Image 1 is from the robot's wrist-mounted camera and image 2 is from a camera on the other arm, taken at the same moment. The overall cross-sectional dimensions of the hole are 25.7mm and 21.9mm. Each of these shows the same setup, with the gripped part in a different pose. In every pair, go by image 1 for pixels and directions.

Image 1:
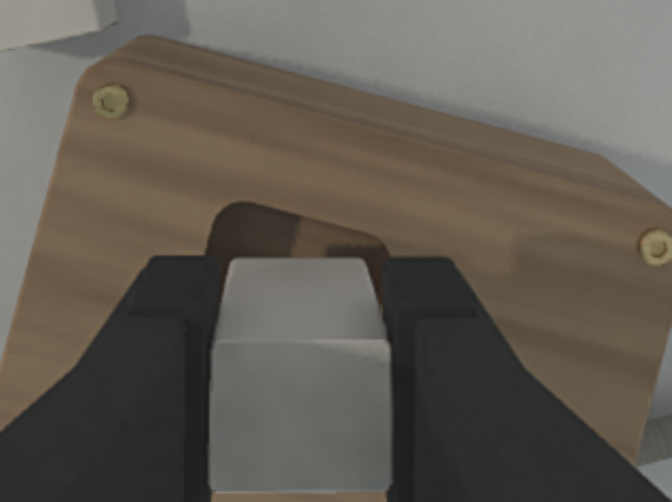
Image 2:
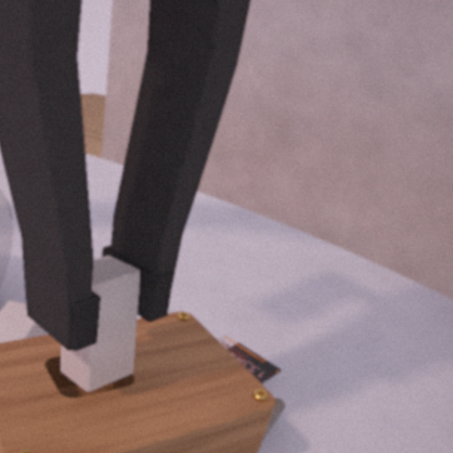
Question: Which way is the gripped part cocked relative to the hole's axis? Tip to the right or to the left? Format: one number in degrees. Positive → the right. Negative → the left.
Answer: -1
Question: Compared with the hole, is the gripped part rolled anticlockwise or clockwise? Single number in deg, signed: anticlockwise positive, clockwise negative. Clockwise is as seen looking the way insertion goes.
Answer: 15
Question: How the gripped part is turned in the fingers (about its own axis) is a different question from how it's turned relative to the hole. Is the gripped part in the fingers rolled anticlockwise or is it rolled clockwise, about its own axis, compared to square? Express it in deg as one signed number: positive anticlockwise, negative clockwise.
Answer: 0
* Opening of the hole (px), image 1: (289, 293)
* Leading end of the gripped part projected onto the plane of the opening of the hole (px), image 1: (297, 311)

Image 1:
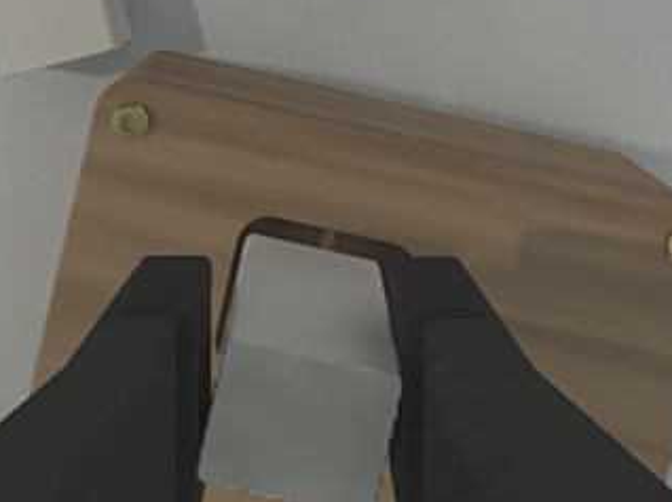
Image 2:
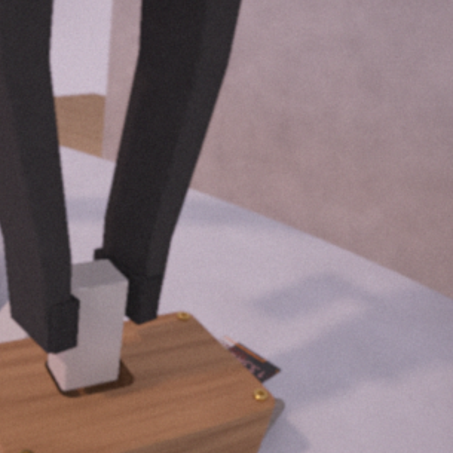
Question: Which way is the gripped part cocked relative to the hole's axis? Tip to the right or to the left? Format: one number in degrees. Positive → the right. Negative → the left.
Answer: 0
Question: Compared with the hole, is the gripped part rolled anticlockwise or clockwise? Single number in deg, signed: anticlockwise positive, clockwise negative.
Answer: 0
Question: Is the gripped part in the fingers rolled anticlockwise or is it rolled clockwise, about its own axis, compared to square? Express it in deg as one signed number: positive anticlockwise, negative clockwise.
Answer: -12
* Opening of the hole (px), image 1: (316, 307)
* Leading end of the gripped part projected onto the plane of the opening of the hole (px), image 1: (301, 299)
